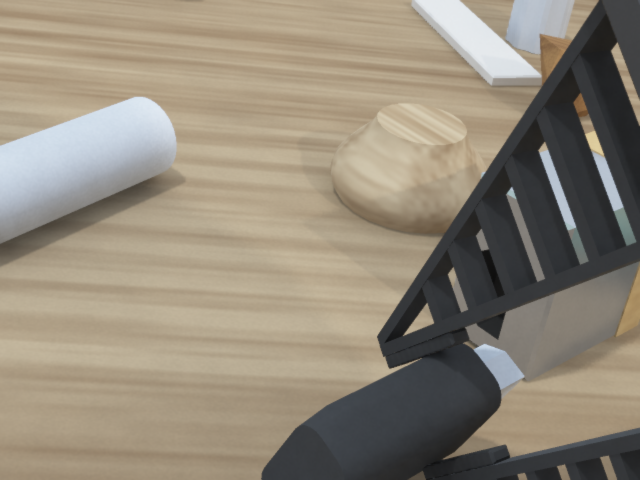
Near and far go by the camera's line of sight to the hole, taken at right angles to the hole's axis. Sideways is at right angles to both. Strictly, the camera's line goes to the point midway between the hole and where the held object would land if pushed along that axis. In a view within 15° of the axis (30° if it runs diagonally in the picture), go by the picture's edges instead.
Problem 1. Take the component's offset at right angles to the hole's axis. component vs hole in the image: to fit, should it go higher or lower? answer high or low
high
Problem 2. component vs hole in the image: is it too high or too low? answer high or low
low
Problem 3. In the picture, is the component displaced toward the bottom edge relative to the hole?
Yes
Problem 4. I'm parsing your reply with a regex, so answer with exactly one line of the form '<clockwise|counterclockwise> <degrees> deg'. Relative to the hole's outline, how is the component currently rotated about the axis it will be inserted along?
clockwise 23 deg
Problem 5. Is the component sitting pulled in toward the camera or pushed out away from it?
Pulled in toward the camera, 14.6 mm.
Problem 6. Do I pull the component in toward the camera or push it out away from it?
Push it out away from the camera, 14.6 mm.
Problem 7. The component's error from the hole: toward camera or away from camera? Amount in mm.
Toward camera, 14.6 mm.
